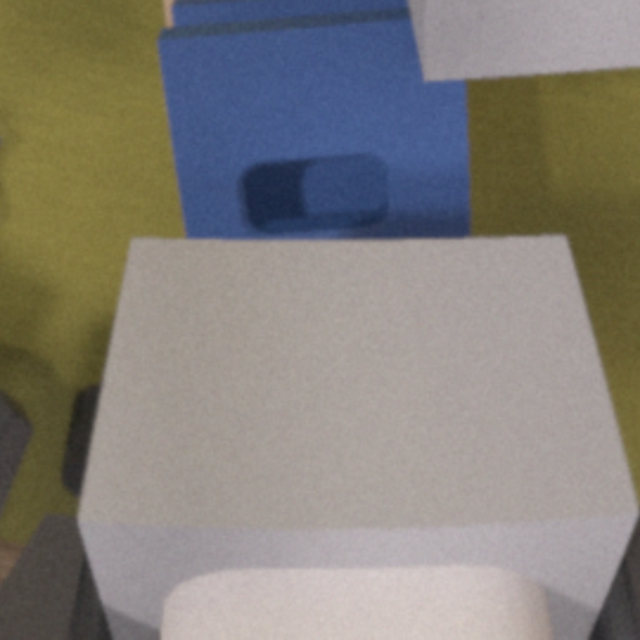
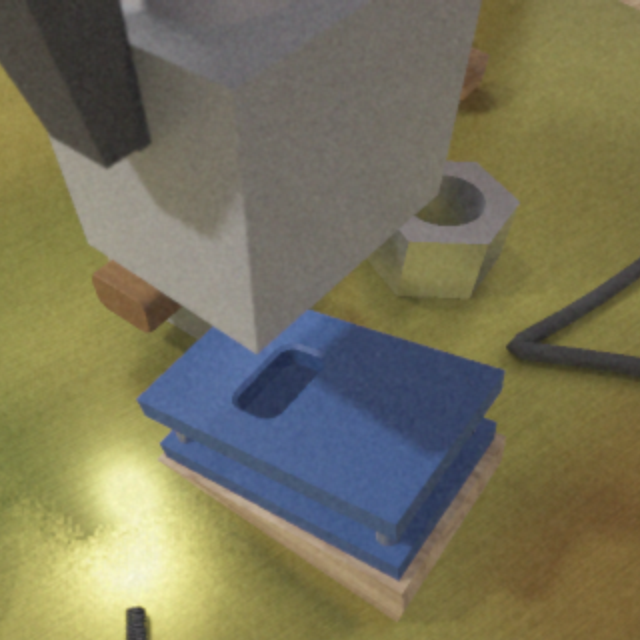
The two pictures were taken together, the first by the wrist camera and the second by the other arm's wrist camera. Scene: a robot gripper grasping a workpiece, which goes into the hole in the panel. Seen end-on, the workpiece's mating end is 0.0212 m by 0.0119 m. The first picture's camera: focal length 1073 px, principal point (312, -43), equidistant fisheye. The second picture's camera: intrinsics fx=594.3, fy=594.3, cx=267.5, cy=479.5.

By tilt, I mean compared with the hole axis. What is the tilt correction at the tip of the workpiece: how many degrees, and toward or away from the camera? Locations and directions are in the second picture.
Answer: 9° toward the camera
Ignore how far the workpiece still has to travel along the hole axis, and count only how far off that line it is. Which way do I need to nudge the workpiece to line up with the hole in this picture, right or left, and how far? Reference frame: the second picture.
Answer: Left, 2.3 mm
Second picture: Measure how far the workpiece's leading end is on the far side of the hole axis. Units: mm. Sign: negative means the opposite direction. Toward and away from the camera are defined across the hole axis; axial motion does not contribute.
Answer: 2.5
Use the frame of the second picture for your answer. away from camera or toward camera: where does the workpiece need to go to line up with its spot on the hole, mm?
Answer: toward camera, 2.5 mm
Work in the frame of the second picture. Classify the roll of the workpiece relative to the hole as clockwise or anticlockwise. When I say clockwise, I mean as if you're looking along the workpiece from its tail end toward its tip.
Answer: Clockwise
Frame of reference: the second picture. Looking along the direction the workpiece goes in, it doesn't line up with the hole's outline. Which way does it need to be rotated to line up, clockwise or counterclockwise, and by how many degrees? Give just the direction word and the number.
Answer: counterclockwise 5
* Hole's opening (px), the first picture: (316, 199)
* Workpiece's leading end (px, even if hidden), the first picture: (343, 272)
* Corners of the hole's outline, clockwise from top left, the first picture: (240, 168), (385, 156), (390, 228), (250, 239)
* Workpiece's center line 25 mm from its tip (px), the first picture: (348, 416)
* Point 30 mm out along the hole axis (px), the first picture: (318, 307)
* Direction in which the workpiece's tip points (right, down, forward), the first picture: [0.00, -0.45, 0.89]
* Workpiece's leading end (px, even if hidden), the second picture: (269, 288)
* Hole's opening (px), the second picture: (279, 379)
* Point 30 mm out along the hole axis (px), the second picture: (250, 262)
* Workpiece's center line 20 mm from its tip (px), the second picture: (264, 198)
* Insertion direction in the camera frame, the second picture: [0.20, 0.60, 0.78]
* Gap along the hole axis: 22.1 mm
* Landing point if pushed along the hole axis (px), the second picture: (287, 369)
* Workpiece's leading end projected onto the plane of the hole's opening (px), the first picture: (339, 196)
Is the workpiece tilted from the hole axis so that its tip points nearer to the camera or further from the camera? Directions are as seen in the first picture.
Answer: Nearer
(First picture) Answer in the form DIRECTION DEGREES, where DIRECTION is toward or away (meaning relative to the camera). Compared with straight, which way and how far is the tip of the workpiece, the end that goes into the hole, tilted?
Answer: toward 12
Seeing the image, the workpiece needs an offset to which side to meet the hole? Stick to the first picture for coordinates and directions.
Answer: The left
